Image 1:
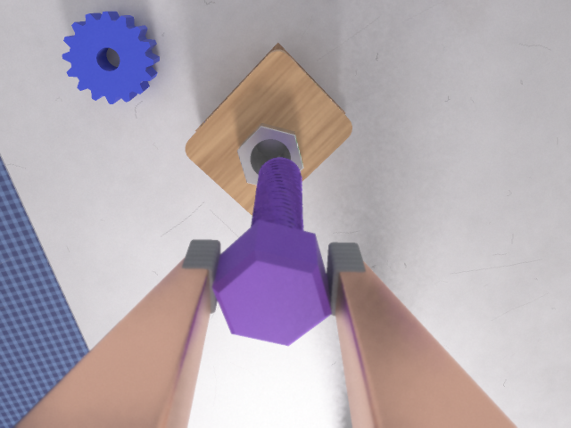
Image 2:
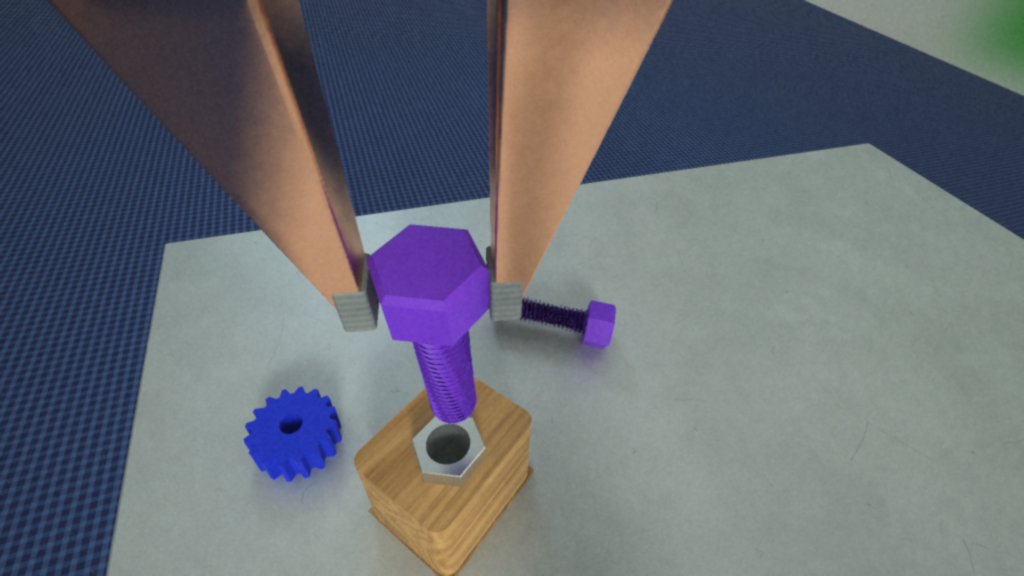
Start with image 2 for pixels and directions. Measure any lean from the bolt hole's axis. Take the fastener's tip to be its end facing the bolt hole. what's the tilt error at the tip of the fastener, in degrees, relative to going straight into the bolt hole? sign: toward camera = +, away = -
-8°

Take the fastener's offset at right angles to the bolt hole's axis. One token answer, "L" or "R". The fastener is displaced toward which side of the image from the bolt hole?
R

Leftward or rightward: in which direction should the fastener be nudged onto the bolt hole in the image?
Leftward

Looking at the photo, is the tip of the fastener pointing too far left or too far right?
It's pointing too far right.
